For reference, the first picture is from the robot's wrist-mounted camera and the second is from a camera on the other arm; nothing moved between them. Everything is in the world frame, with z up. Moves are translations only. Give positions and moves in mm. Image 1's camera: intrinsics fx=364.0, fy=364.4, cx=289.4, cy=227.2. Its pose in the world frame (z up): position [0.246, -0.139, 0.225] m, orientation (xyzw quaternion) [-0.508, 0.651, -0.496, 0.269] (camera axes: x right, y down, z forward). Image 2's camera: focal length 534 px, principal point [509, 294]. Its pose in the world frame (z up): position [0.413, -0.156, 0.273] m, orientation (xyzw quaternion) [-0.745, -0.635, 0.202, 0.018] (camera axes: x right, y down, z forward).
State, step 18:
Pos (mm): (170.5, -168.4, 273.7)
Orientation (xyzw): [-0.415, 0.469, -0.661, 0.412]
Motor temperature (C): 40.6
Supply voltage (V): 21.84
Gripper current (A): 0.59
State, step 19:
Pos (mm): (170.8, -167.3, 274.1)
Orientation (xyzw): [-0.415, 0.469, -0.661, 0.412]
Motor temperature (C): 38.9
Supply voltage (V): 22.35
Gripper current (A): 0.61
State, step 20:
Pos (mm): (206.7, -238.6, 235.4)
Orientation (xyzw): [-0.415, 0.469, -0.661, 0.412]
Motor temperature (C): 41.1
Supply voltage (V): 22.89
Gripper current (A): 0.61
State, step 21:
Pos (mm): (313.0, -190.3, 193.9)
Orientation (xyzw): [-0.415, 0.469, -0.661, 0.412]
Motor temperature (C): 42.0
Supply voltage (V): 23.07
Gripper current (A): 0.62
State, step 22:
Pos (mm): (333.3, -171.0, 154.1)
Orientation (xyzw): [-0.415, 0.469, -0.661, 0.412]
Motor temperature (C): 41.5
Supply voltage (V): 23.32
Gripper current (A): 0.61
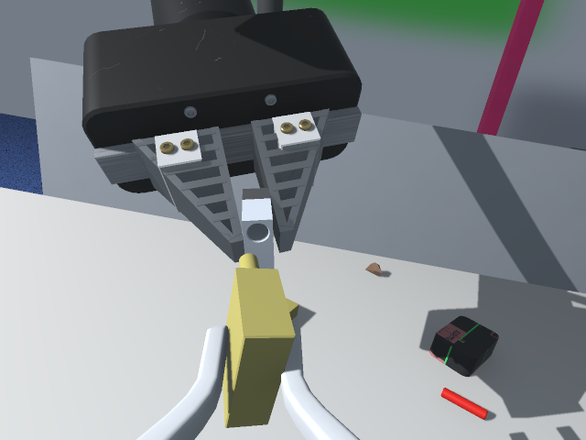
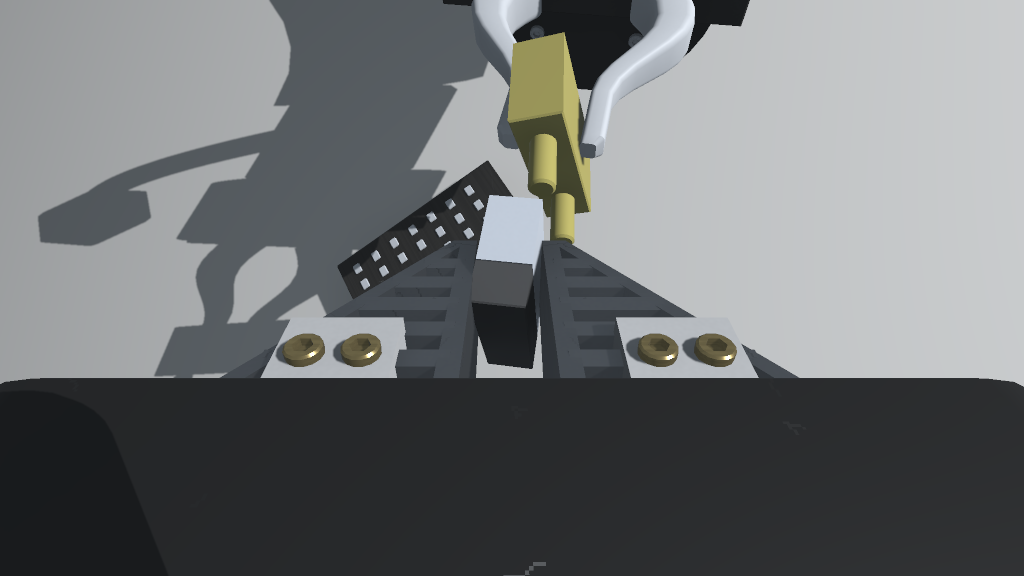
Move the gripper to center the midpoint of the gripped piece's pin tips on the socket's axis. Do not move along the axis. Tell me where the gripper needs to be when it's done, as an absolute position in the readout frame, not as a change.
(331.2, -176.0, 158.9)
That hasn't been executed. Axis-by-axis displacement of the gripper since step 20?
(126.6, 67.6, -81.3)
